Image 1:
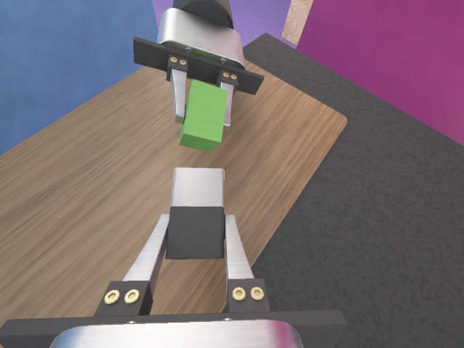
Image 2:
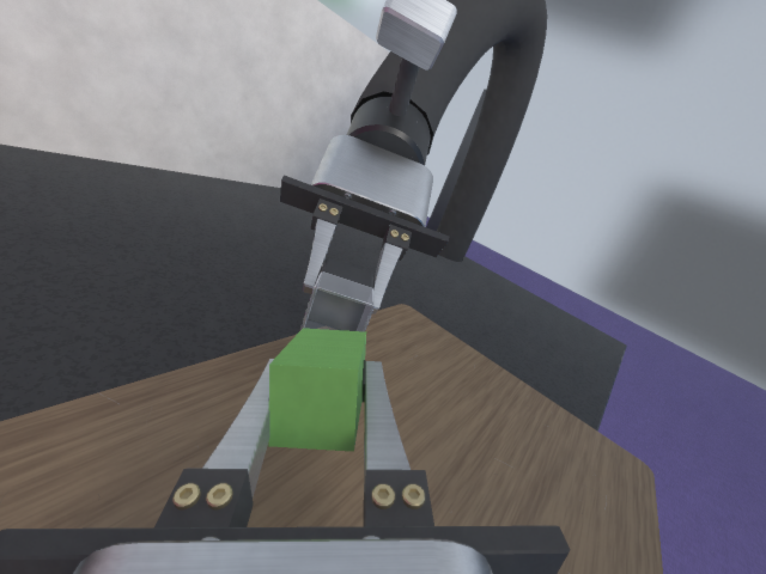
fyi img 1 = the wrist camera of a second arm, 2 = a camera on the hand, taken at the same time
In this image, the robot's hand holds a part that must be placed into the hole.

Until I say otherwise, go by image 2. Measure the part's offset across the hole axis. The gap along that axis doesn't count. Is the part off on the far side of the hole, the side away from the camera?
Yes
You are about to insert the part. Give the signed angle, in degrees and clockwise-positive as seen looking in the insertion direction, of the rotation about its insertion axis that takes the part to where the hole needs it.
+16.8°
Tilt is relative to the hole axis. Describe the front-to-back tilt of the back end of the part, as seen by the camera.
Leaning toward the camera
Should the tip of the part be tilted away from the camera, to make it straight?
No
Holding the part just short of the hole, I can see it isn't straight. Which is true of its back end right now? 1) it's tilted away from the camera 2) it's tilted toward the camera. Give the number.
2
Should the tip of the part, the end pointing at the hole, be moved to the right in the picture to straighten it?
No
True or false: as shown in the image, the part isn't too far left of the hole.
True
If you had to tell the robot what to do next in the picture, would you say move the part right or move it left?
I'd say move it left.
